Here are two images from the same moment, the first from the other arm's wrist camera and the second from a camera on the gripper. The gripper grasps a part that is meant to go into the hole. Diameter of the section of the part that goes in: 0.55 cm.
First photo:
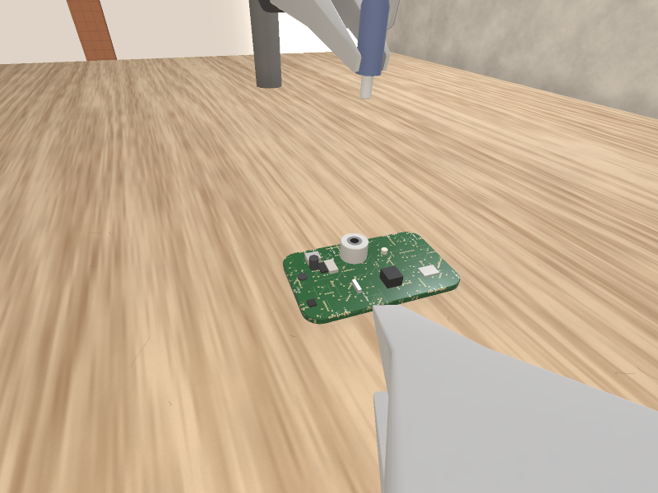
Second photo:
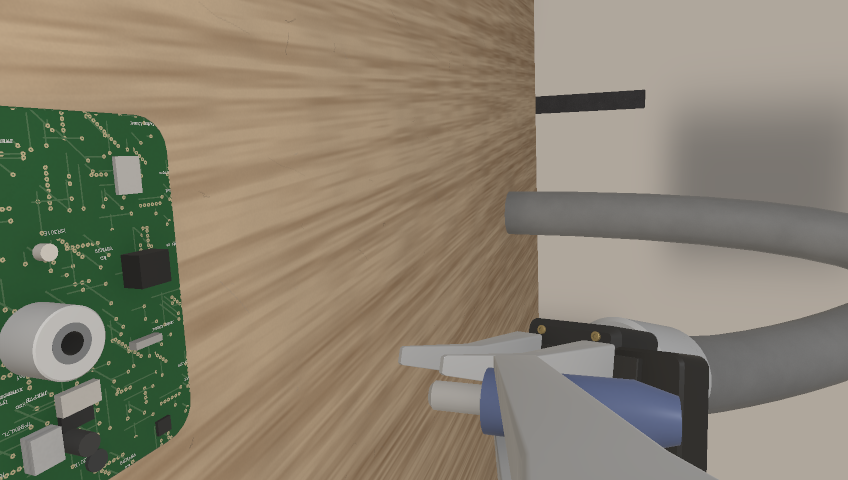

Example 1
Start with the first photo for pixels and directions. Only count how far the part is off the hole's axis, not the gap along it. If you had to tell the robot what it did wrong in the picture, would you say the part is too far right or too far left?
I'd say it's too far left.

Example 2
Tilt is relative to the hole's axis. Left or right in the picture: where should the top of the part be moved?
Left

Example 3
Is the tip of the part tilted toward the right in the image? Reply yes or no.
no

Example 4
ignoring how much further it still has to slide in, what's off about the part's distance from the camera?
it's too close

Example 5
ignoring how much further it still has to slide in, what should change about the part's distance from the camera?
make it farther
